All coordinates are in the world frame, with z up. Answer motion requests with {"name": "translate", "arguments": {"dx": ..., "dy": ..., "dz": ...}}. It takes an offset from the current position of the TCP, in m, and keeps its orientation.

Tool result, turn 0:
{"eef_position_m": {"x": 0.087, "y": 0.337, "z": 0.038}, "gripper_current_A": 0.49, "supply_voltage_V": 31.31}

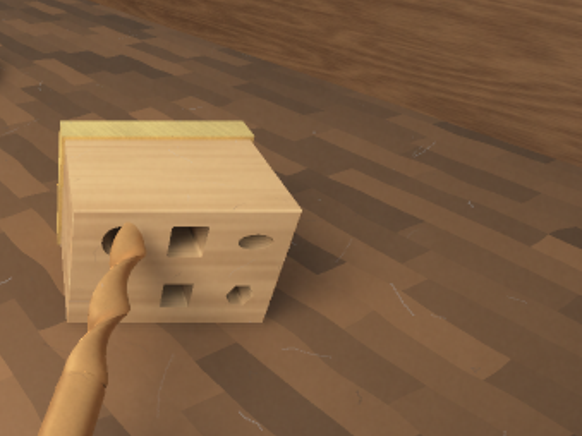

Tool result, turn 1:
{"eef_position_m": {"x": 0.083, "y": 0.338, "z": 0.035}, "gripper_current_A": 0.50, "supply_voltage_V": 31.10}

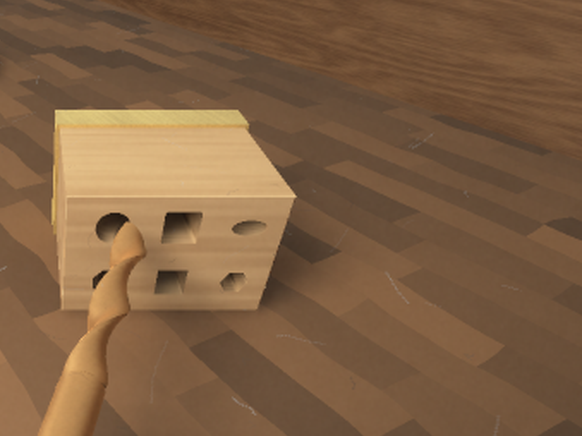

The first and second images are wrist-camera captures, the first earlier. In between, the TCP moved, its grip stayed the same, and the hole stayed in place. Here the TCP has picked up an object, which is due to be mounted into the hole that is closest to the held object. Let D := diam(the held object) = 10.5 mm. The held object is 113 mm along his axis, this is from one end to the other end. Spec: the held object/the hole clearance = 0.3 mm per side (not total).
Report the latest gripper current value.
0.50 A
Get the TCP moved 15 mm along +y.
{"name": "translate", "arguments": {"dx": 0.000, "dy": 0.015, "dz": 0.000}}
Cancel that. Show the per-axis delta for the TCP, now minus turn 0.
{"x": -0.004, "y": 0.001, "z": -0.003}
